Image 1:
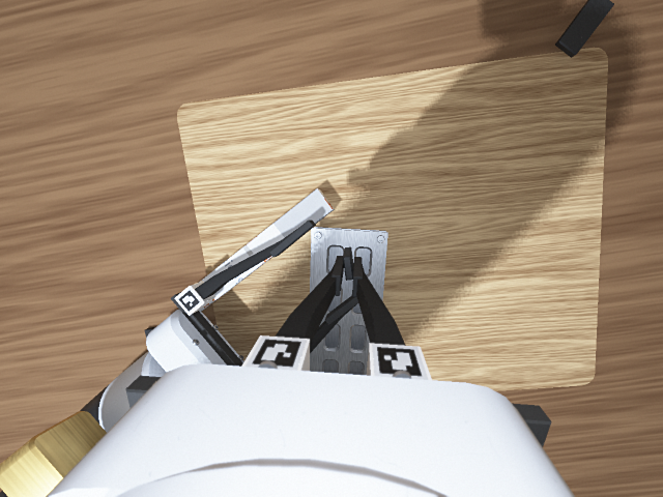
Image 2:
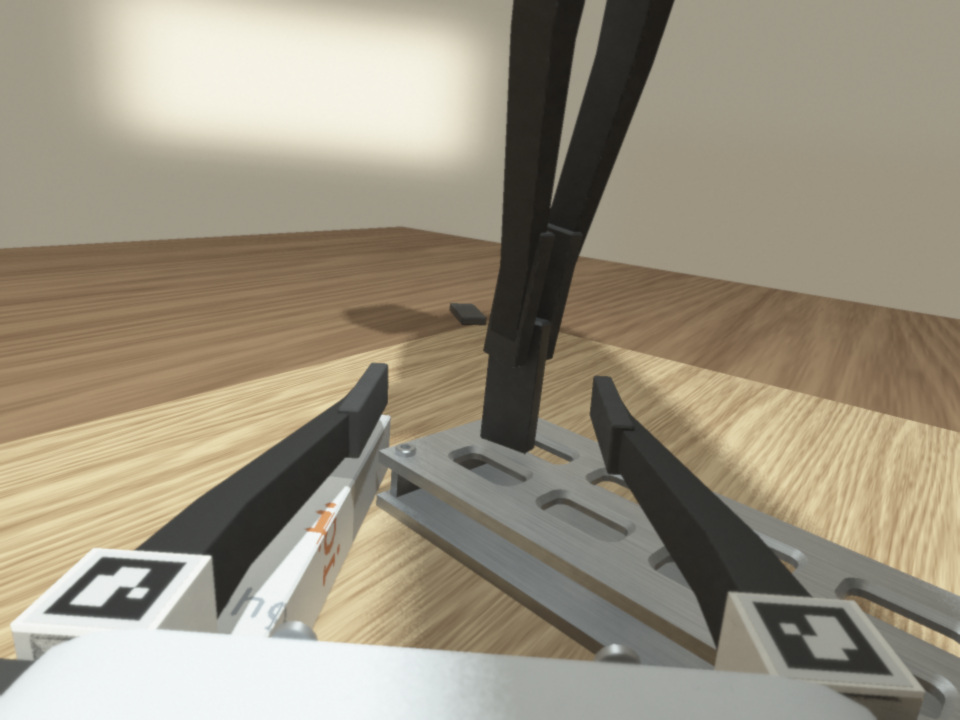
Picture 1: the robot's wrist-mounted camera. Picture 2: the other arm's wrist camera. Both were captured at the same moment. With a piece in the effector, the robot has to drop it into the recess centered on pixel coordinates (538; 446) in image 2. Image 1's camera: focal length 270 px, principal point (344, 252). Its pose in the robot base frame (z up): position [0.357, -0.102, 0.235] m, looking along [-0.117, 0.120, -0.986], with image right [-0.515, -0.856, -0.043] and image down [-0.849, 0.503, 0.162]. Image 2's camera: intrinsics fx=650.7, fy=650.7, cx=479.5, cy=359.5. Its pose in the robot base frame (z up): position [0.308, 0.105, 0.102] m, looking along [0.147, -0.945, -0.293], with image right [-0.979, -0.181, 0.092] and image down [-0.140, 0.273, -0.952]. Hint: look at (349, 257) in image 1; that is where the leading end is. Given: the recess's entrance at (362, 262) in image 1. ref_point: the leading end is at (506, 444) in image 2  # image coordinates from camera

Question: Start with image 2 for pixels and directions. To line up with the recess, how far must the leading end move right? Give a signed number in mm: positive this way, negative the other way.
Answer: 10.0
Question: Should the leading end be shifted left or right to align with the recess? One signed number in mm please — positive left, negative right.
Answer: -10.0
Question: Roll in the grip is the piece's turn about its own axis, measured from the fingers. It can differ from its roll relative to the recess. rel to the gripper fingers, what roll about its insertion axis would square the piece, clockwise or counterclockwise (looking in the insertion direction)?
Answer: clockwise
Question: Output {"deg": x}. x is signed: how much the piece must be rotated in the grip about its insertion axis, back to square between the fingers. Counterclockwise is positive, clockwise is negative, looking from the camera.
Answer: {"deg": -11}
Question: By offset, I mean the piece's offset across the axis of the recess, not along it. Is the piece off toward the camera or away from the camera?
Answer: toward the camera
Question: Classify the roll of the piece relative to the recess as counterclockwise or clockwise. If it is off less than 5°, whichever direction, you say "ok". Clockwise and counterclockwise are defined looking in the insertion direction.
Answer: Counterclockwise
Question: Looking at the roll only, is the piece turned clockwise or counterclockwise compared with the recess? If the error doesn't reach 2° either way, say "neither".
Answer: Counterclockwise
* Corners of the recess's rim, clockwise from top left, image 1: (356, 248), (370, 249), (368, 276), (355, 275)
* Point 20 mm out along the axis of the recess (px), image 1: (363, 267)
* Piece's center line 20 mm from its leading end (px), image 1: (348, 262)
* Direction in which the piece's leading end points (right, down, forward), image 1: [0.04, -0.16, 0.99]
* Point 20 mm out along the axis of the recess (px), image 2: (546, 386)
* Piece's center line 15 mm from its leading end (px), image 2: (512, 398)
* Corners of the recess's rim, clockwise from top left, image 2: (500, 437), (523, 429), (578, 454), (556, 464)
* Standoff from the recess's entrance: 1.9 mm
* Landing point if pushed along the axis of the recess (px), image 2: (505, 450)
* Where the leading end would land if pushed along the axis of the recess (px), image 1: (349, 256)
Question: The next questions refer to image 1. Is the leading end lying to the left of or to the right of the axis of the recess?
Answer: Left
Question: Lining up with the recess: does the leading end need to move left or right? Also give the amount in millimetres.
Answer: 10.9 mm right
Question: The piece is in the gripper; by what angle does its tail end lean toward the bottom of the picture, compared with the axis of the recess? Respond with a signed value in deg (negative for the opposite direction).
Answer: 0
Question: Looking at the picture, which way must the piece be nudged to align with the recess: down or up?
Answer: Down
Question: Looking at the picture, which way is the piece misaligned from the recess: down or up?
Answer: Up
